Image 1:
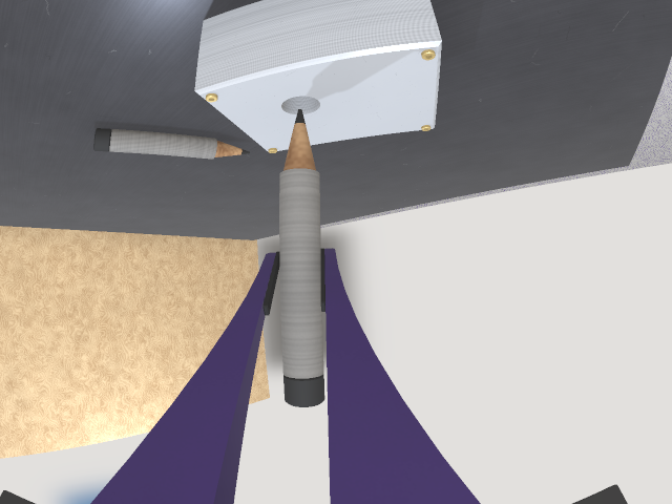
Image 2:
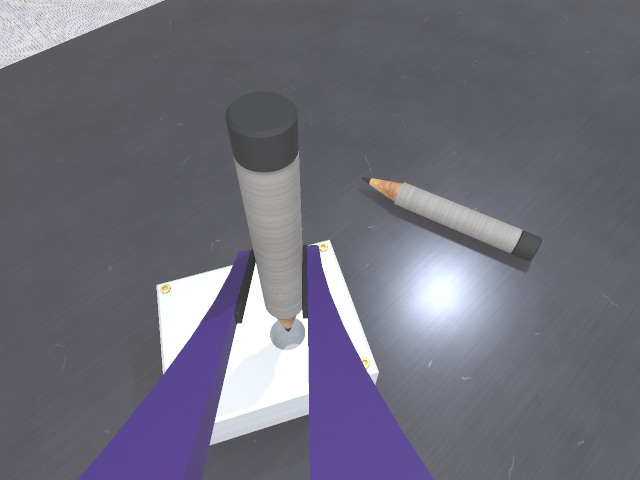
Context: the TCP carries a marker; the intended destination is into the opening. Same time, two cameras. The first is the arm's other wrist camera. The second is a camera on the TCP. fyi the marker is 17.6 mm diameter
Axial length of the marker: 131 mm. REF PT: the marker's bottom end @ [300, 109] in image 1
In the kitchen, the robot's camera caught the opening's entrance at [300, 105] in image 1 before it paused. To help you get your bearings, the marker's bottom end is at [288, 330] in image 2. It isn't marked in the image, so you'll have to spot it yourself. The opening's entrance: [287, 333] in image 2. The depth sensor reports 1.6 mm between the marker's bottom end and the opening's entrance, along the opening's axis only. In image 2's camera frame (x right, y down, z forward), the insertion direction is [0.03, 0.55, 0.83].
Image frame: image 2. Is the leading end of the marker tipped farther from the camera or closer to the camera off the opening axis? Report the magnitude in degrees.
0.5° closer
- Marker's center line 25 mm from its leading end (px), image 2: [285, 307]
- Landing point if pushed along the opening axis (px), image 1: [300, 106]
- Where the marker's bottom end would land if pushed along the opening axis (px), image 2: [288, 331]
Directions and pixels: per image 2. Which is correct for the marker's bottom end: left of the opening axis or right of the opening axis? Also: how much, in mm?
0.7 mm right
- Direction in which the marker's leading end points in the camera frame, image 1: [-0.02, -1.00, 0.08]
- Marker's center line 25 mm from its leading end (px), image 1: [299, 159]
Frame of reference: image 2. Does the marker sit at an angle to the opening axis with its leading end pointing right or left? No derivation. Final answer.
Left
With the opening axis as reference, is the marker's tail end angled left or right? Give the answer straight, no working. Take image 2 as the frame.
Right
